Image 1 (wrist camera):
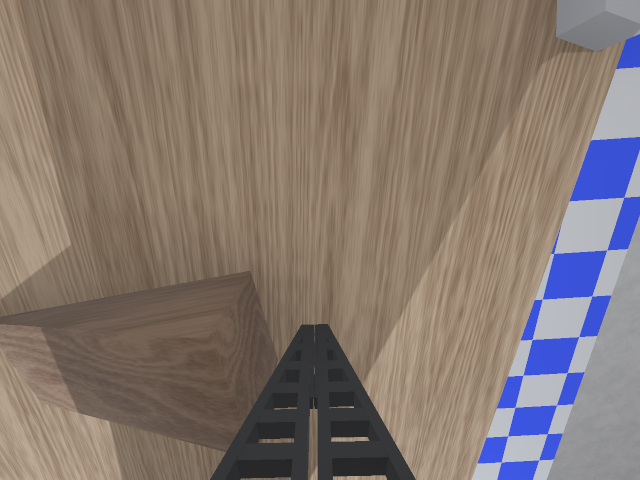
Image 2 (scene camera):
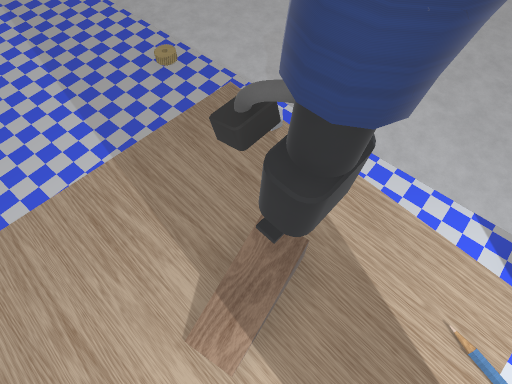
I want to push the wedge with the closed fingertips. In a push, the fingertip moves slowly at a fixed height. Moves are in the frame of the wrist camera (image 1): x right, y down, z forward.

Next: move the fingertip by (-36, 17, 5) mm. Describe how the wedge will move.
It slides, and turns clockwise by about 10° (seen from above).
